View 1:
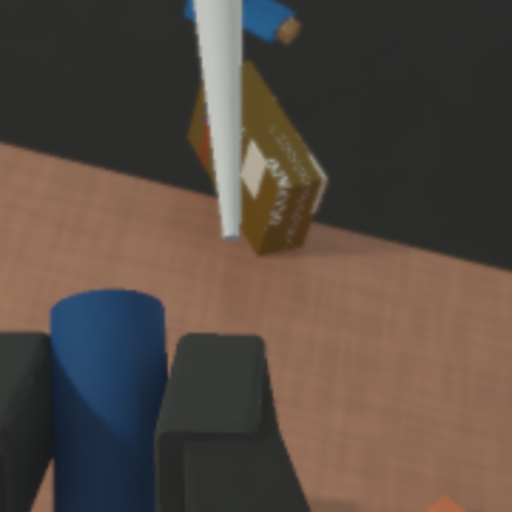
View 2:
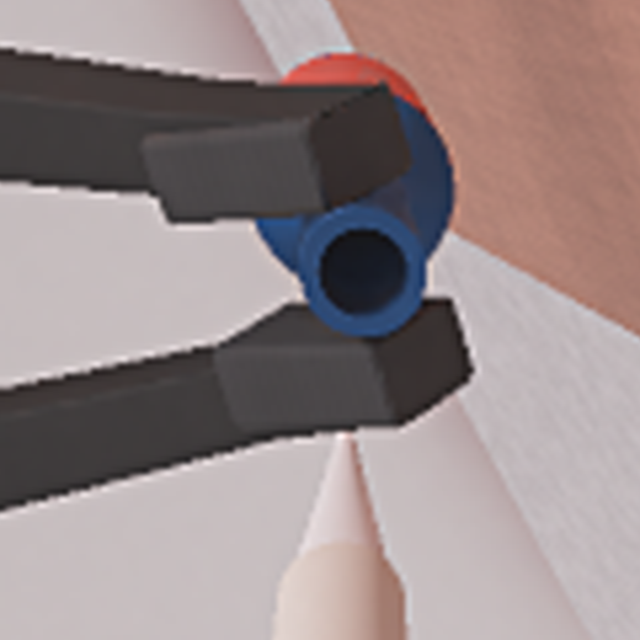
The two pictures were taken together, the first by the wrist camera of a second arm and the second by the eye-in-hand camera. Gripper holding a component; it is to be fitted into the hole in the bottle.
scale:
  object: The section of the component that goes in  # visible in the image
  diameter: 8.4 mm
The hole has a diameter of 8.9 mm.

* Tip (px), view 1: [231, 238]
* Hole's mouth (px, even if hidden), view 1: [107, 311]
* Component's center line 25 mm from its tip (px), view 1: [220, 42]
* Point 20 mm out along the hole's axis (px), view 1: [101, 155]
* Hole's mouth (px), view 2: [363, 272]
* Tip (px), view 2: [345, 439]
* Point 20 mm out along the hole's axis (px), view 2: [367, 304]
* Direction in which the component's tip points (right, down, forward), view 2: [-0.11, -0.32, 0.94]
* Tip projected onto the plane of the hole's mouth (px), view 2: [345, 429]
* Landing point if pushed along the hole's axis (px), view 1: [235, 277]

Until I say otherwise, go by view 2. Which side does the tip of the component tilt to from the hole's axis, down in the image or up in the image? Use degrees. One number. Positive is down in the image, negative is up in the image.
-2

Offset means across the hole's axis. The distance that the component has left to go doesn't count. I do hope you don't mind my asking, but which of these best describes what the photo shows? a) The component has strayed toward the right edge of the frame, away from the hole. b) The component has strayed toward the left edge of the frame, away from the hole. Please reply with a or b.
b

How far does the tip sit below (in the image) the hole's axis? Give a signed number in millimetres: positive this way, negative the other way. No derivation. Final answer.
15.7

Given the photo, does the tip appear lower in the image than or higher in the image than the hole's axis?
Lower

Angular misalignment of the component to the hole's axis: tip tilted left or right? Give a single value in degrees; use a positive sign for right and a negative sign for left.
1
